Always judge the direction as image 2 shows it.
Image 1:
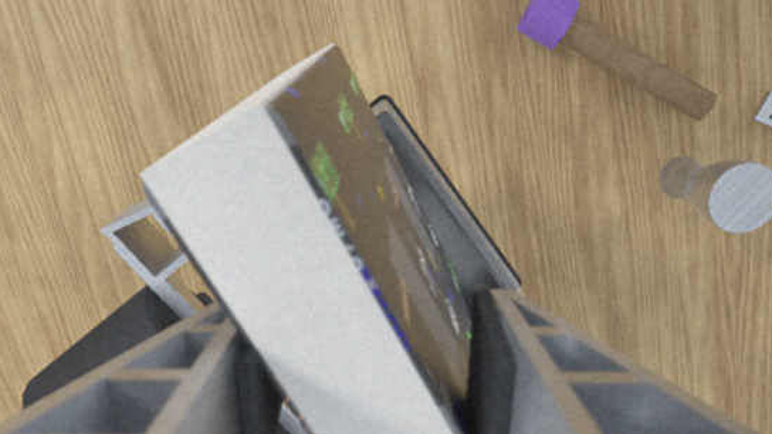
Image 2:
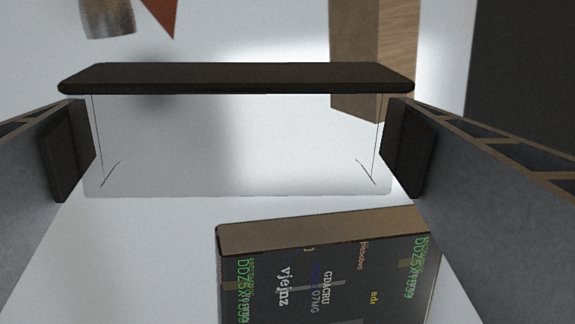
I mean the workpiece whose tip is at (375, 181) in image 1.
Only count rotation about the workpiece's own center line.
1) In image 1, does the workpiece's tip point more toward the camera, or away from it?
away
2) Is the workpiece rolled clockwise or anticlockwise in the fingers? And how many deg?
clockwise, 29°
